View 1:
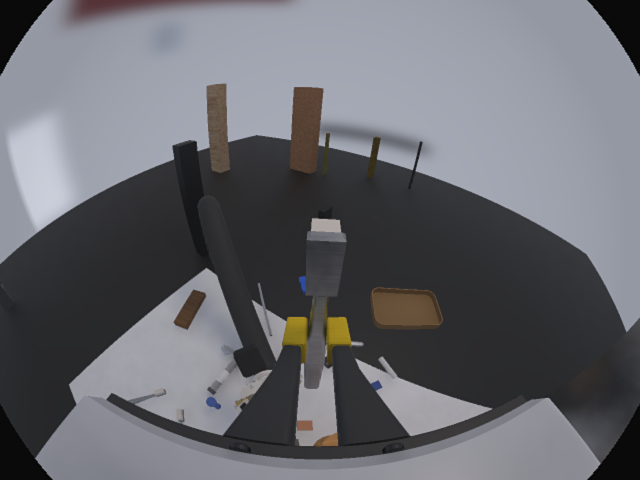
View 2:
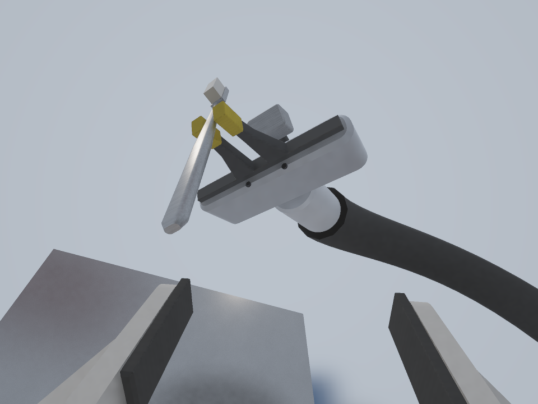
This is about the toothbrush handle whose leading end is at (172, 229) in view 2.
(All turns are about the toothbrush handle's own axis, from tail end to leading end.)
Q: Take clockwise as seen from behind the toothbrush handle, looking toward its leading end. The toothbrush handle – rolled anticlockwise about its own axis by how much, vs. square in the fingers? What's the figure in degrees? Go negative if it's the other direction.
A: -1
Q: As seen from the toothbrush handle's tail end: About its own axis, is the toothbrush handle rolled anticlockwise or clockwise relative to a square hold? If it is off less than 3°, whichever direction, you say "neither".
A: neither
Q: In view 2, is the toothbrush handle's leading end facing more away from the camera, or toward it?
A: toward
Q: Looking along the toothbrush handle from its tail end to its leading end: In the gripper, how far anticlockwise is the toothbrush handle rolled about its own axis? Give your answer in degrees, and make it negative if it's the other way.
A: -1
